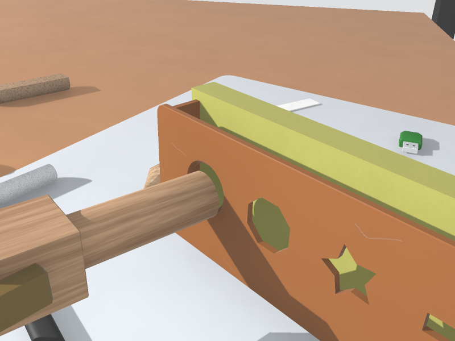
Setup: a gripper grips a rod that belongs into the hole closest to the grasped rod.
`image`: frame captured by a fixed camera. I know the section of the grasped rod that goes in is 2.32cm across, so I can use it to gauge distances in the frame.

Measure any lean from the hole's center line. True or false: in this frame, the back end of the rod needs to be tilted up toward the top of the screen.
False
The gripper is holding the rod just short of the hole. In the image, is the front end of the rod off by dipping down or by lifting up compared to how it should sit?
down
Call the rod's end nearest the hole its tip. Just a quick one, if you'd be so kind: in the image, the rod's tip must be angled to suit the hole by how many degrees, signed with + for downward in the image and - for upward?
-3°
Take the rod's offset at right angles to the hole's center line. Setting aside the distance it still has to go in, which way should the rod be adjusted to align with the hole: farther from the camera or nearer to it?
Nearer
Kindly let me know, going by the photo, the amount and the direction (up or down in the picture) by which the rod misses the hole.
Down, 2.9 mm
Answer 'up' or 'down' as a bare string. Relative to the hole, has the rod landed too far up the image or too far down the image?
down
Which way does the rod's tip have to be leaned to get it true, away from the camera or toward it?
Away
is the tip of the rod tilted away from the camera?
no
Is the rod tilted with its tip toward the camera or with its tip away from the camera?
It's tilted 3° with its tip toward the camera.
